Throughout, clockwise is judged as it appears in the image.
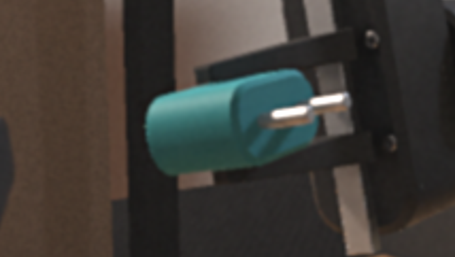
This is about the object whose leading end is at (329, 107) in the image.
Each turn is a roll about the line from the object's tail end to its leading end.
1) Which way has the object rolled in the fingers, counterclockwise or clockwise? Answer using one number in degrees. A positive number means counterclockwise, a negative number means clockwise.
3.4
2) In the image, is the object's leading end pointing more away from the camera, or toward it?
toward
